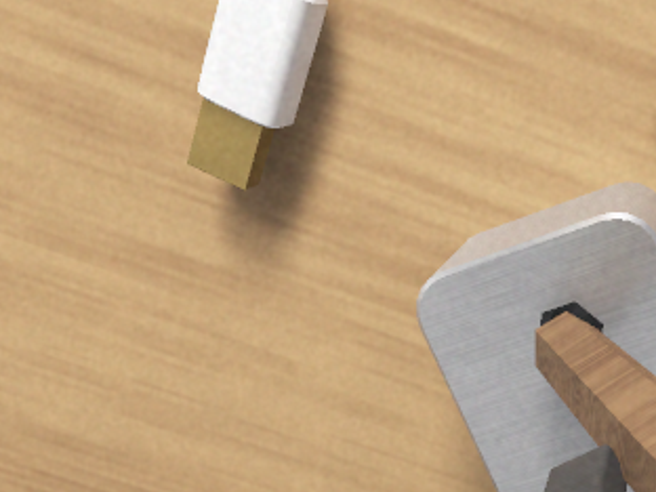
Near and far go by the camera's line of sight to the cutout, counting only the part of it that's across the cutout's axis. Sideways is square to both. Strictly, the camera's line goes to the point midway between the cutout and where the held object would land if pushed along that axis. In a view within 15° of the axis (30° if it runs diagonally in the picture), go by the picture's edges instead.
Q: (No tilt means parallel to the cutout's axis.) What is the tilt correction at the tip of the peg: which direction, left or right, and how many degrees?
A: Right, 14.8°
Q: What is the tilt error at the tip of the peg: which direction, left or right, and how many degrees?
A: Left, 14.8°
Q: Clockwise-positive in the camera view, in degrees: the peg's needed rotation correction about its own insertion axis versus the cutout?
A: 7.7°
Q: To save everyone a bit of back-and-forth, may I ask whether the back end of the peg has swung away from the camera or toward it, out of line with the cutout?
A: Toward
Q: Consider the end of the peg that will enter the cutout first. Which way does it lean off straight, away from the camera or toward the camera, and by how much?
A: Away from the camera, 13.0°
